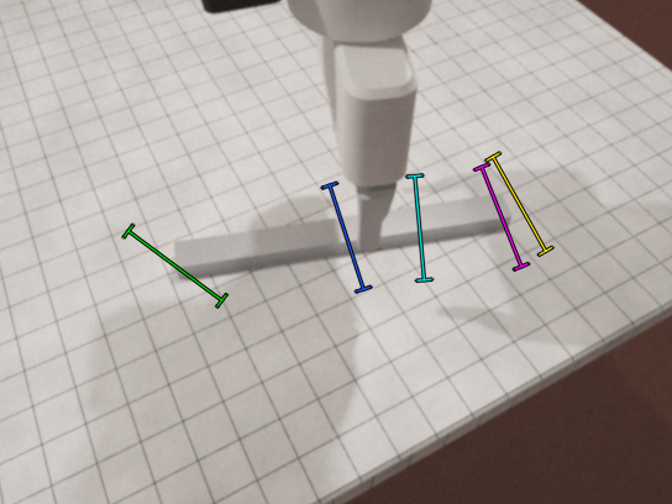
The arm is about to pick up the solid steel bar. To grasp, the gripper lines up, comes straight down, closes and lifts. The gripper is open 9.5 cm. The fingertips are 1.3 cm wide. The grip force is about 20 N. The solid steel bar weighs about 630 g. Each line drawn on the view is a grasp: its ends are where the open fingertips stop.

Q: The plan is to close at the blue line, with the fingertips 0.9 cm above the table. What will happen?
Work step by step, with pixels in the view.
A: Open fingertips: (329, 185) and (363, 289)
Way in: clear.
The fingers overlap it by 0.7 cm from their tips.
Width at the pads: 2.2 cm
Once gripped, the pads press on it head-on.
Weight: about 630 g
Center of mass: (345, 235), 0.0 cm horizontally from the middle of where it's gripped
The pads can hold that.
Answer: It's held firmly, and lifts cleanly.
